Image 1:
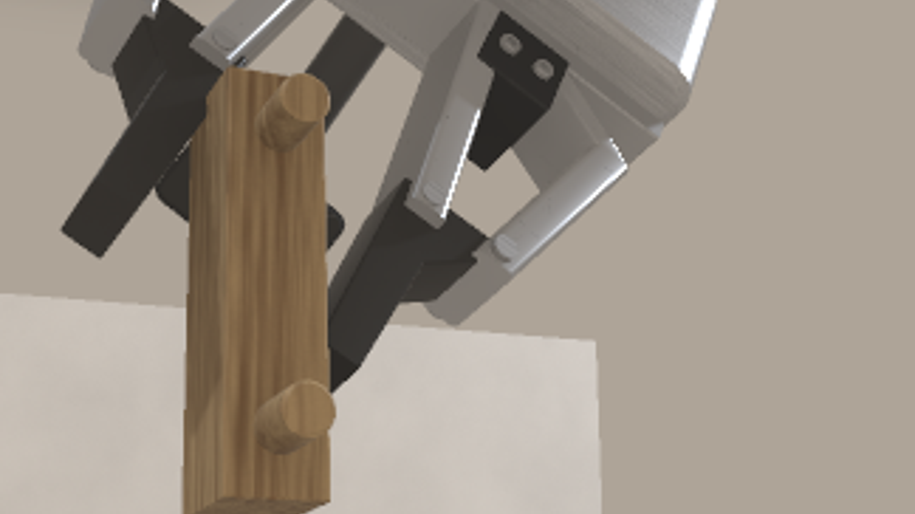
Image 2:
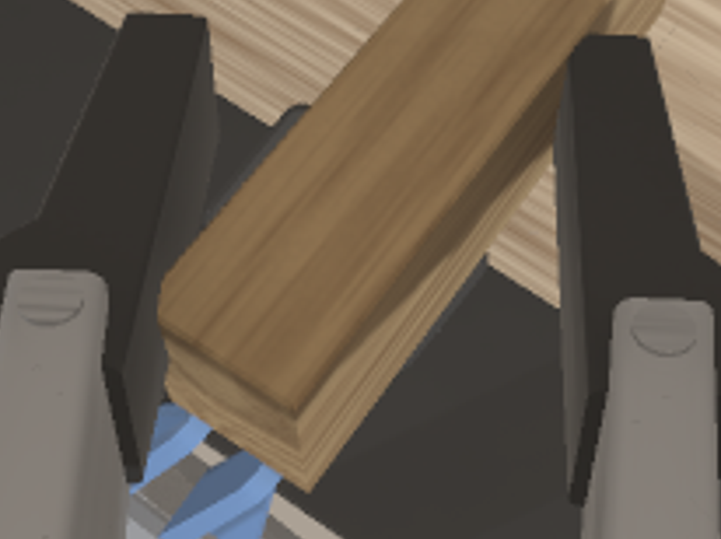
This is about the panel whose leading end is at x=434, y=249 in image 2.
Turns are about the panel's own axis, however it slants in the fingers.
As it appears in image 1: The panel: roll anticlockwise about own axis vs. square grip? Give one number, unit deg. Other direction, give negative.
31
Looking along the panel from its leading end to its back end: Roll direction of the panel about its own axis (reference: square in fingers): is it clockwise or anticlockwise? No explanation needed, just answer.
anticlockwise
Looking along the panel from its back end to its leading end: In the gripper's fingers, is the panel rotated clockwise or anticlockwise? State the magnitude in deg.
clockwise, 31 degrees
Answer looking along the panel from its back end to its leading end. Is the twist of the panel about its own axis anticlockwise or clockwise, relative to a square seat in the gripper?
clockwise
